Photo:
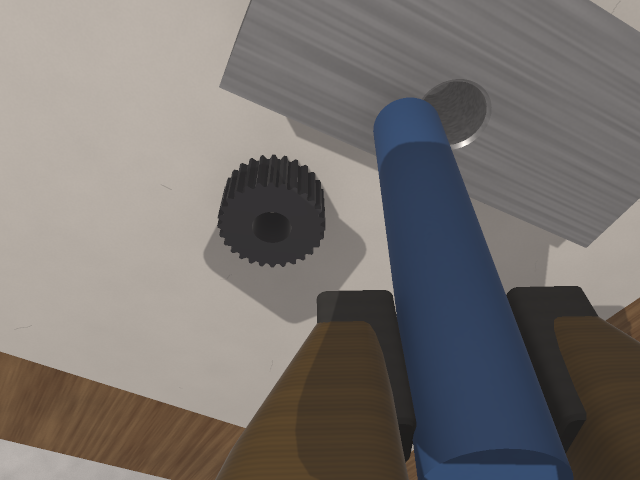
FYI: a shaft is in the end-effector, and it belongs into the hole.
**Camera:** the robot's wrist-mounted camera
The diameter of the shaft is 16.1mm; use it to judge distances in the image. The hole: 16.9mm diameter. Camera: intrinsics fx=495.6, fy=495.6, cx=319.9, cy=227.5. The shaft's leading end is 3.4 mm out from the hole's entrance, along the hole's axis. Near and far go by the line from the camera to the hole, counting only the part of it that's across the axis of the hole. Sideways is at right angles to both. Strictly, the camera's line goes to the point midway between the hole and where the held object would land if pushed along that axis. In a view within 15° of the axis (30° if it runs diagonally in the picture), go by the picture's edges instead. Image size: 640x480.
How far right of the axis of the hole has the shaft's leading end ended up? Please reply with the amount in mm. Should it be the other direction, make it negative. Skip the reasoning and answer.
-11
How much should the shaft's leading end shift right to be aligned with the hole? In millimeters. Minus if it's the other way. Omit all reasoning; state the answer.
+11
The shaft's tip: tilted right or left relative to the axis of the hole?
right
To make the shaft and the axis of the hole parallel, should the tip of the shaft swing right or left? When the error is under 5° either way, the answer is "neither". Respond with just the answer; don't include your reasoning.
neither
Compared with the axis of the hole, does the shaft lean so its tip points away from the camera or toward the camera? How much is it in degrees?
away, 1.5°
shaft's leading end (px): (406, 129)
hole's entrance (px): (452, 116)
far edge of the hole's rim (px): (463, 143)
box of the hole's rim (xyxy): [418, 82, 487, 146]
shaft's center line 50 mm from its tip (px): (441, 270)
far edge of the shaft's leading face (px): (418, 155)
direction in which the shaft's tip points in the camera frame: [0.02, -0.62, 0.79]
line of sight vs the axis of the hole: 29.8°
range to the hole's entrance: 12.9 cm
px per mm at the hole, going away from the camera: 3.6
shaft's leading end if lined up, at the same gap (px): (455, 122)
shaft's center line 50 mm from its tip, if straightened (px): (455, 272)
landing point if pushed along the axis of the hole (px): (404, 122)
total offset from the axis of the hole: 12 mm
